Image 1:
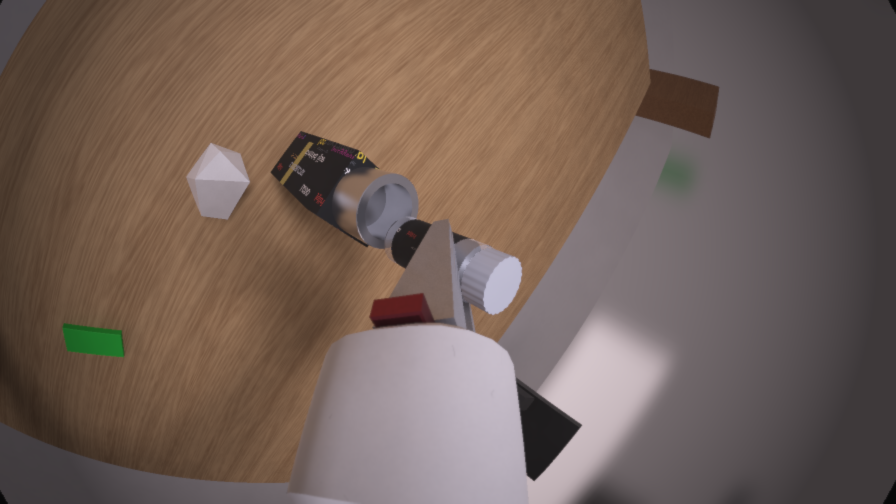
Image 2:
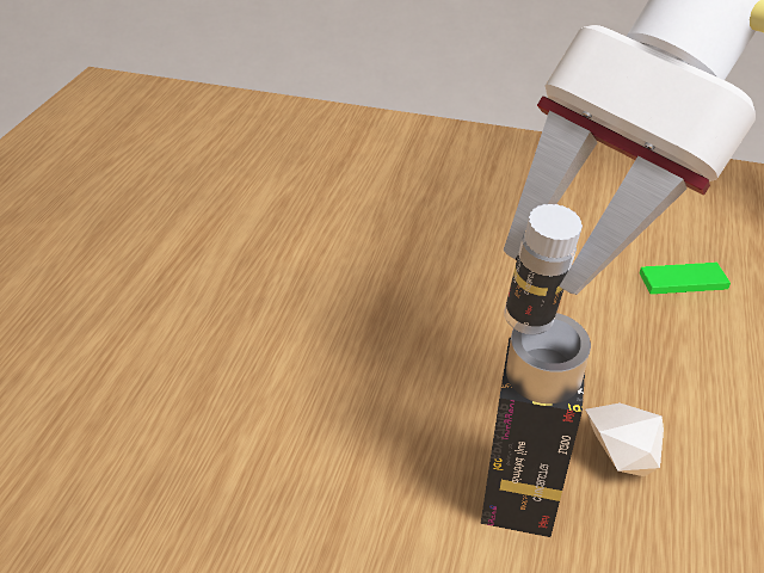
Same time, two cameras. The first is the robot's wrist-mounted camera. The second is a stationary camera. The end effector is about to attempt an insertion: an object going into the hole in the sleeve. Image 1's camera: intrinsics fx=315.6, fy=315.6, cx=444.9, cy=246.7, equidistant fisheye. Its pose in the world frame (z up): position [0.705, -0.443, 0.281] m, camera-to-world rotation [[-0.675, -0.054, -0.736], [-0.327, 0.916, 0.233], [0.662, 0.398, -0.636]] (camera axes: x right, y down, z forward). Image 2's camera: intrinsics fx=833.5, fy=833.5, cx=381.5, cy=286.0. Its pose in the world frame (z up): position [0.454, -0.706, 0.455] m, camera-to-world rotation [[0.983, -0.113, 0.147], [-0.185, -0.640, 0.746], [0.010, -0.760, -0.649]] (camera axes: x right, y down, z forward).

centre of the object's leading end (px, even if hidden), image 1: [402, 239]
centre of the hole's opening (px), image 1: [389, 212]
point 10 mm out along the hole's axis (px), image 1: [401, 216]
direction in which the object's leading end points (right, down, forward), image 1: [-0.68, -0.29, 0.68]
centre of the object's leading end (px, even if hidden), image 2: [528, 318]
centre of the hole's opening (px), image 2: [550, 340]
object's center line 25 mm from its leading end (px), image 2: [537, 285]
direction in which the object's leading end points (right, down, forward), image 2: [-0.06, 0.68, 0.73]
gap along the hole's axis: 5 mm
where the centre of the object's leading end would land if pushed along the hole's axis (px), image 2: [527, 324]
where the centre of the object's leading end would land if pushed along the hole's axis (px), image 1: [396, 236]

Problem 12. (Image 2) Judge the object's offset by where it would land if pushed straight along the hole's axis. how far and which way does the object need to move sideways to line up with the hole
14 mm right

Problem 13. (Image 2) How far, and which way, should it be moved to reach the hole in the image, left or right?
14 mm right

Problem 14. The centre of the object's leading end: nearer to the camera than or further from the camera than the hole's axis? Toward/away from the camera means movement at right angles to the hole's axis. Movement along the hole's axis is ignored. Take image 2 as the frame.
further

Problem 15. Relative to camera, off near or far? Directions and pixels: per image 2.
Far

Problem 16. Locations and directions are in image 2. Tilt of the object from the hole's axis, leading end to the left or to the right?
left

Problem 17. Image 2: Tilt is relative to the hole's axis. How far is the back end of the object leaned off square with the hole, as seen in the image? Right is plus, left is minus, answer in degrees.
4°
